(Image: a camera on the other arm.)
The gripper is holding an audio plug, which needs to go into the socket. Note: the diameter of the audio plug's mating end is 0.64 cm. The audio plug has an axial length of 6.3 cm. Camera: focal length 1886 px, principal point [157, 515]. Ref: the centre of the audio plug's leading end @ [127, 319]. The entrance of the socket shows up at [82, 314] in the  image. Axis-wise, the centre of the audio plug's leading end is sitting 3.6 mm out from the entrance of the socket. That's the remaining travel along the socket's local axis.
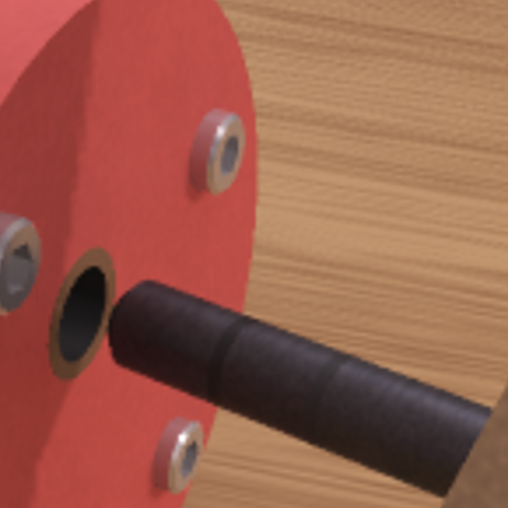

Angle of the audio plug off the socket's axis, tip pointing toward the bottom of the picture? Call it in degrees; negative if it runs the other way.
-4

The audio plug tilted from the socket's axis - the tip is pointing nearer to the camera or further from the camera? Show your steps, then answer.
If it were straight, the audio plug would be seen about 67° from end-on
It's seen about 58° from end-on
Its rear end leans 67 - 58 = 9° nearer to the camera, so its tip points further from the camera
Answer: Further

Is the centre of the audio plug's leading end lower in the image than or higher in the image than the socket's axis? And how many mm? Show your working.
Tip at [127, 319], socket at [82, 314]
Gap along the axis ≈ 3.6 mm
Pushed straight in, it lands at [80, 305]
Its miss has a component of 7.7 px toward the top of the picture
Scale that way ≈ 14.44 px/mm
Offset = 7.7 / 14.44 = 0.5 mm
Answer: Higher, 0.5 mm

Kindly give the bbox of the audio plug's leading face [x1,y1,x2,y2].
[107, 288, 146, 349]

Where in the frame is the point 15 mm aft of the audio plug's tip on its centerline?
[309, 391]

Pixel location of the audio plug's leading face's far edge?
[143, 324]

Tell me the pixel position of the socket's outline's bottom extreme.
[68, 362]

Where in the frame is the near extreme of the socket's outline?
[62, 308]

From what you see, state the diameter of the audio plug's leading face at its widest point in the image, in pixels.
65 px

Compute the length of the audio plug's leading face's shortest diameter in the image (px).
34 px

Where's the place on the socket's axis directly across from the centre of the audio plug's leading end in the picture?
[128, 328]
